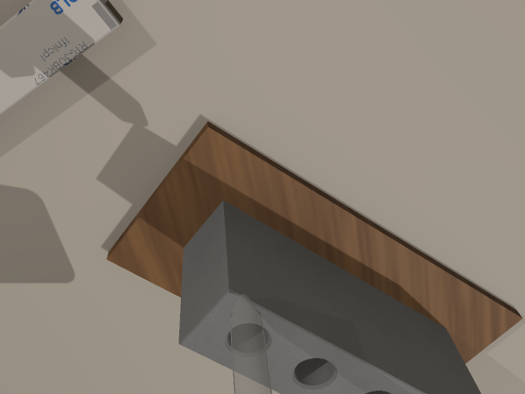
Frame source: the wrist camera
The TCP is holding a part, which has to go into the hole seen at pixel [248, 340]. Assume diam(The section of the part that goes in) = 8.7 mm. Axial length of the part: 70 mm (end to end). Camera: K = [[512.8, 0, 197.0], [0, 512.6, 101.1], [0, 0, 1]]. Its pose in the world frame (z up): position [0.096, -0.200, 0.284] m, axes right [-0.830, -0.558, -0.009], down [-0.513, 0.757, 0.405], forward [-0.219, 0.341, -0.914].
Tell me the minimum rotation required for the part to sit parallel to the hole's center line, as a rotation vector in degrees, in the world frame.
[0, 0, 0]
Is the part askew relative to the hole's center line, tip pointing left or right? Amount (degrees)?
0°
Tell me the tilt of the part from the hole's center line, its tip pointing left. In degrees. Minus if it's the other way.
0
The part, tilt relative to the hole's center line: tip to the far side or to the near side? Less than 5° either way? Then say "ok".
ok
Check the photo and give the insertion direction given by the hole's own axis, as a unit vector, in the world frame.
[0.00, 0.00, -1.00]
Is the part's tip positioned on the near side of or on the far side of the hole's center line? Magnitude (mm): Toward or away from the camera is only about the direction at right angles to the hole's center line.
18 mm to the near side
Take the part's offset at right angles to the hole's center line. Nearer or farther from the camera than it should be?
nearer
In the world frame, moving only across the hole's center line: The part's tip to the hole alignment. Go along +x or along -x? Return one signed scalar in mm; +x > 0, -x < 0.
-12
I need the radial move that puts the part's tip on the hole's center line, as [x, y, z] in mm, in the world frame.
[-11.9, 13.8, 0.0]
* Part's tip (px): [243, 297]
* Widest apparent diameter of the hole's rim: 41 px
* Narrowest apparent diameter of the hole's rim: 30 px
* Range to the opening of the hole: 17.0 cm
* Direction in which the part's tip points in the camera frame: [0.01, -0.40, 0.91]
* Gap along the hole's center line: 1 mm
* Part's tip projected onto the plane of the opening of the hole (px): [243, 294]
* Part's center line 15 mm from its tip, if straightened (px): [248, 341]
